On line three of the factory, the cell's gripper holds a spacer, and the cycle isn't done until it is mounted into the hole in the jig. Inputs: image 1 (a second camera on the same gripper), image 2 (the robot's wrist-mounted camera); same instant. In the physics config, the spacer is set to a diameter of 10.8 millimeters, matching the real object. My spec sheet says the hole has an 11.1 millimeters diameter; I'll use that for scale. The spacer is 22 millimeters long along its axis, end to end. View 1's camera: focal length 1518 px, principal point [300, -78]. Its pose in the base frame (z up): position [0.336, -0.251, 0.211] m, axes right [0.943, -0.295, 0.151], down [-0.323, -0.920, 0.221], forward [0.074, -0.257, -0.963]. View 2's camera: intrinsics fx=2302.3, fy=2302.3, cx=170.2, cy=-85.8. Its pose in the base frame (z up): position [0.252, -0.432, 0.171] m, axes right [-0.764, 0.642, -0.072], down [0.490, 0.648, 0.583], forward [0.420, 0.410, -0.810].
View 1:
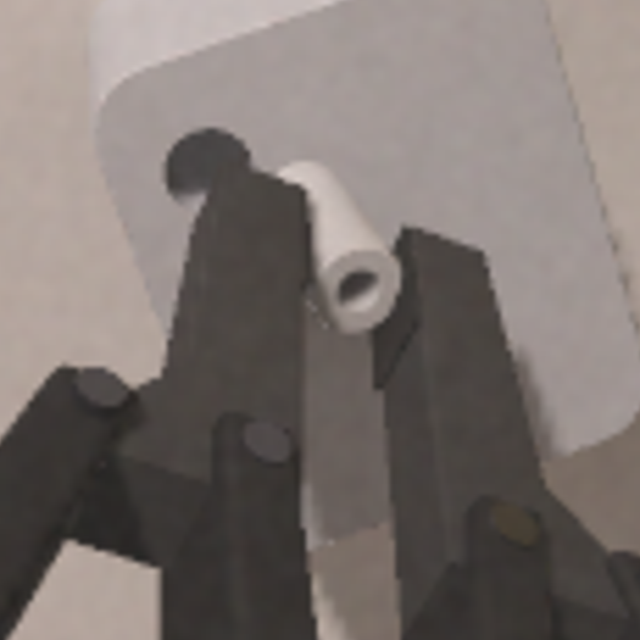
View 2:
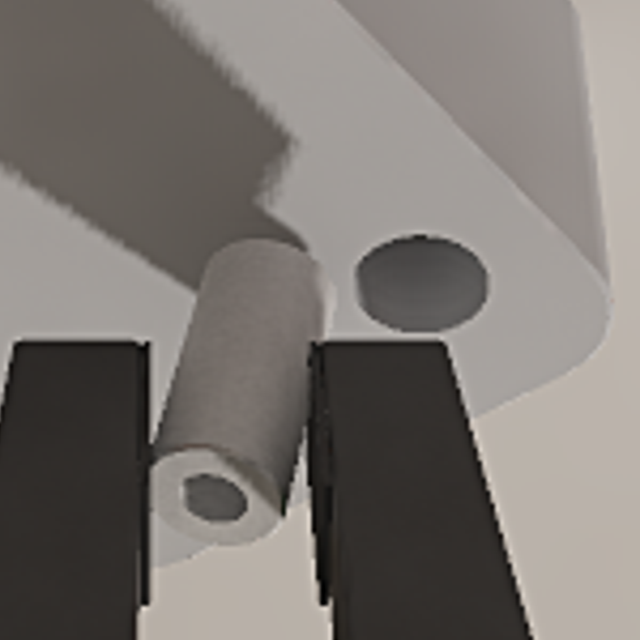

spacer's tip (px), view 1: [301, 202]
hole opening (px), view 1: [208, 171]
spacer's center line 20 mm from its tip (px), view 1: [352, 281]
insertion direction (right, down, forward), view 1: [-0.15, -0.22, 0.96]
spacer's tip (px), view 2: [269, 289]
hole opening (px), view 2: [420, 285]
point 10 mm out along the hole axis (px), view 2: [422, 377]
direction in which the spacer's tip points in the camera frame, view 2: [0.22, -0.57, 0.79]
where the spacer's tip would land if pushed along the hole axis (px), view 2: [269, 280]
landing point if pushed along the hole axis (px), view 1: [300, 199]
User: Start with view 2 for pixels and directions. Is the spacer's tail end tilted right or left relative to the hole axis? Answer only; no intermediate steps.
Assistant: left
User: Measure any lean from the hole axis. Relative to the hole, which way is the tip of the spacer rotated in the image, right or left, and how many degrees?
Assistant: Right, 9 degrees
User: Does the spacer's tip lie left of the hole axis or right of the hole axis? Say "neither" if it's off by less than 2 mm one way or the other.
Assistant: left
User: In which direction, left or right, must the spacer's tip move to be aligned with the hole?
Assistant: right
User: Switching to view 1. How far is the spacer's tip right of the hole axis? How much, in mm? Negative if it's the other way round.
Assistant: 9.7
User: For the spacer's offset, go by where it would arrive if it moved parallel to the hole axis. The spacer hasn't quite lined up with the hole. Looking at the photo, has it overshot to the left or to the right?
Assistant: It has overshot to the right.
